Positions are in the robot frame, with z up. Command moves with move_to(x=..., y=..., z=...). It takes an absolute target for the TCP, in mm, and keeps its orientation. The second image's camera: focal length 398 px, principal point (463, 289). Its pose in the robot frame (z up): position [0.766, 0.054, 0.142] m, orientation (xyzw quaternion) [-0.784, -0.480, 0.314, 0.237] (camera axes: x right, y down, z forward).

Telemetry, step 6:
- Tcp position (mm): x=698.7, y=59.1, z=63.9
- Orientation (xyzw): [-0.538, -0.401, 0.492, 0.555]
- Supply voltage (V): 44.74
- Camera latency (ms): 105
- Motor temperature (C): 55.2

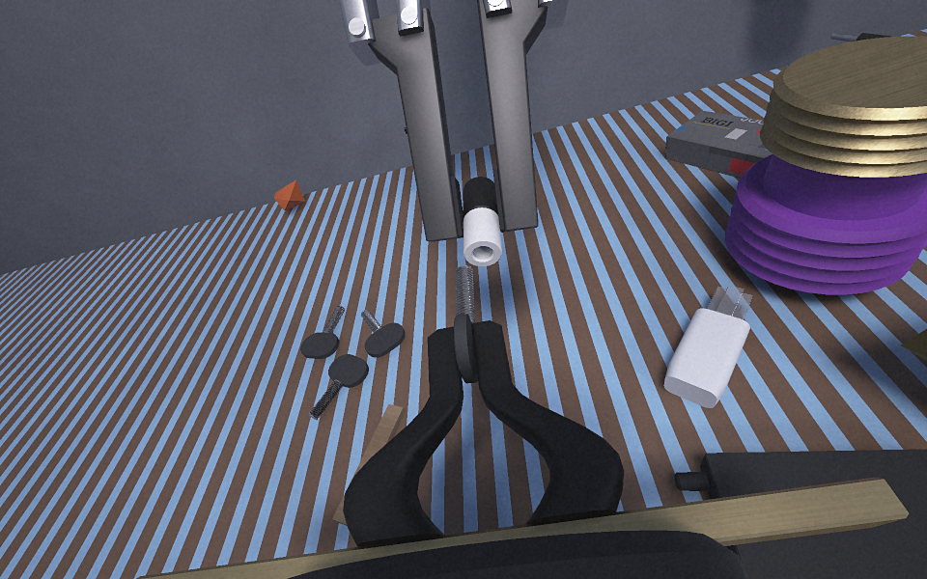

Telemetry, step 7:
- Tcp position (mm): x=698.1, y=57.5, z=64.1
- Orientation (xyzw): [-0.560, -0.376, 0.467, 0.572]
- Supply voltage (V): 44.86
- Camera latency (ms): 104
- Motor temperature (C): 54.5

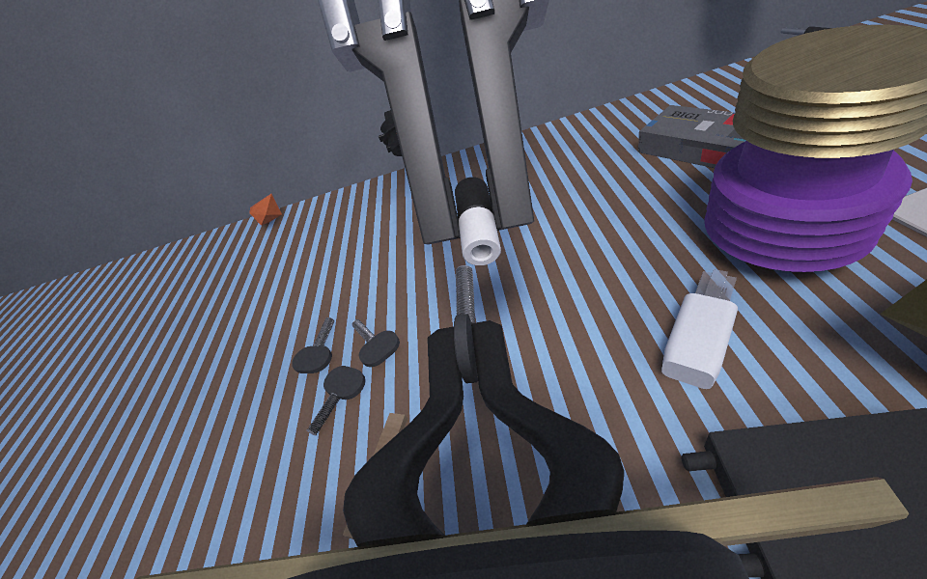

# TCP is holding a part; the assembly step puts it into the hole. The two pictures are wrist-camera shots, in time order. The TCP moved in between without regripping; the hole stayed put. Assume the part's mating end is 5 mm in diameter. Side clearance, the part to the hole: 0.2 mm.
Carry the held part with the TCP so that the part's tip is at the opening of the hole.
move_to(x=697.4, y=64.0, z=66.5)
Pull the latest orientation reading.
[-0.560, -0.376, 0.467, 0.572]
